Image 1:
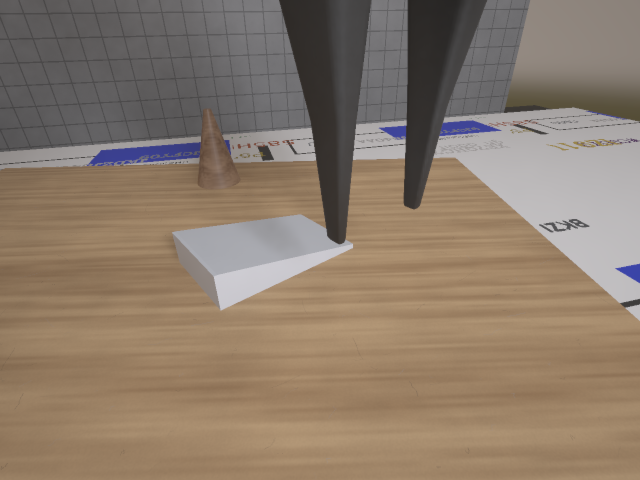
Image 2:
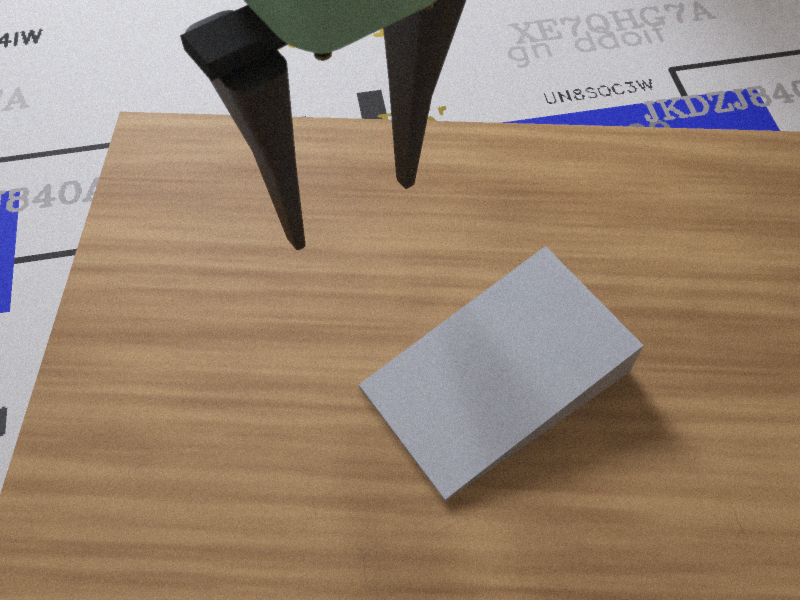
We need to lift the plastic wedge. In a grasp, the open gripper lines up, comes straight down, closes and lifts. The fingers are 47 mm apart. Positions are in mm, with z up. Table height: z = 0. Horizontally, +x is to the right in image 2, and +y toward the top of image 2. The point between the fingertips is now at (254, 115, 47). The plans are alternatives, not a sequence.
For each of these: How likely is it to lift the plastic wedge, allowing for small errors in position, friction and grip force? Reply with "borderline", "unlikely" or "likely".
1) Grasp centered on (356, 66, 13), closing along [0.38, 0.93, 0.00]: unlikely
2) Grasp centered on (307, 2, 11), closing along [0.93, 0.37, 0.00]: unlikely
